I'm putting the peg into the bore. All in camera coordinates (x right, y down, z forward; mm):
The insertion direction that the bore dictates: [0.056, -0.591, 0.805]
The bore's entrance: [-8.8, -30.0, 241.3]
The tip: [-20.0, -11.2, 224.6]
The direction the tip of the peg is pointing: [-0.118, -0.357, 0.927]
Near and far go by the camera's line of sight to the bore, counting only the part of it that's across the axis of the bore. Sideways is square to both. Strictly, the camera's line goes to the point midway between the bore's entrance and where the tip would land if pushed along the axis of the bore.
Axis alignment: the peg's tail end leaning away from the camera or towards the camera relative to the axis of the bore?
Towards
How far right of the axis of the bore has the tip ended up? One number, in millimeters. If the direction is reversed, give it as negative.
-8.5
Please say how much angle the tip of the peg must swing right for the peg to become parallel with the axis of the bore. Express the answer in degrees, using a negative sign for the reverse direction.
7
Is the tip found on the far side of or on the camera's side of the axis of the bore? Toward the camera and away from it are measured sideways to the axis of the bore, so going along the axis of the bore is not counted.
Far side
